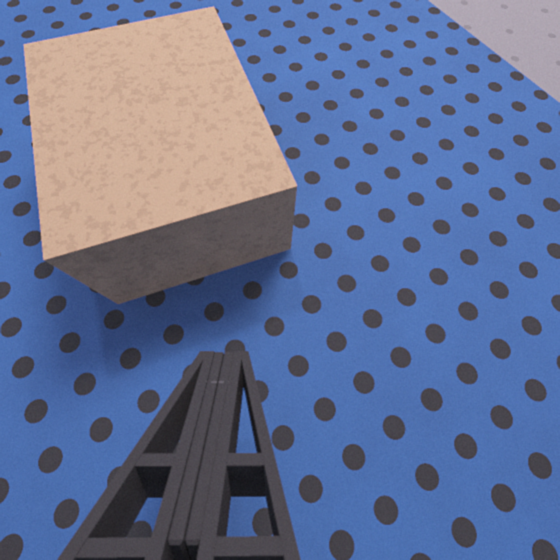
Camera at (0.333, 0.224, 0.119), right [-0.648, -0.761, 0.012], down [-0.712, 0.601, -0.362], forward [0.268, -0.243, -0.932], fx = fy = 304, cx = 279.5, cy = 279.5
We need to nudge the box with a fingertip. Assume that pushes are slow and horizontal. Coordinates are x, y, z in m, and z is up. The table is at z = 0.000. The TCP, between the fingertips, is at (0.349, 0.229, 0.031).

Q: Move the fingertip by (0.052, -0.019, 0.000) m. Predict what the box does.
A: It slides along with almost no turn.

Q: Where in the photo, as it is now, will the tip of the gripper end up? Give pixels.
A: (178, 207)

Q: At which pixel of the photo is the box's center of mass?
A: (166, 153)

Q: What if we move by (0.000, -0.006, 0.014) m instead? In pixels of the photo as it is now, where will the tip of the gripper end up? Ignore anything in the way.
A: (235, 343)
